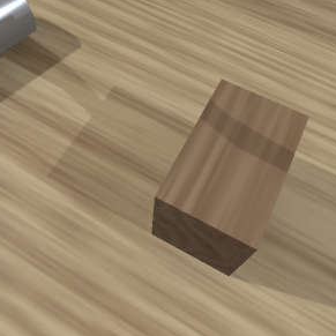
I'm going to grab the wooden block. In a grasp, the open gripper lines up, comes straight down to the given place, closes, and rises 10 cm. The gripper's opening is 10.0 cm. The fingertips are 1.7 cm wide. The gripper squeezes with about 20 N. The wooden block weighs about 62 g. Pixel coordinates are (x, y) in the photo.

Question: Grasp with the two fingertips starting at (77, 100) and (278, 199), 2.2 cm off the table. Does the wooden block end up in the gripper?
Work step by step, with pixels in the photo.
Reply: Way in: clear.
The fingers overlap it by 2.5 cm from their tips.
Width at the pads: 3.7 cm
Once gripped, the pads press on it head-on.
Weight: about 62 g
Center of mass: (225, 179), 0.3 cm horizontally from the middle of where it's gripped
The pads can hold that.
Answer: Yes.
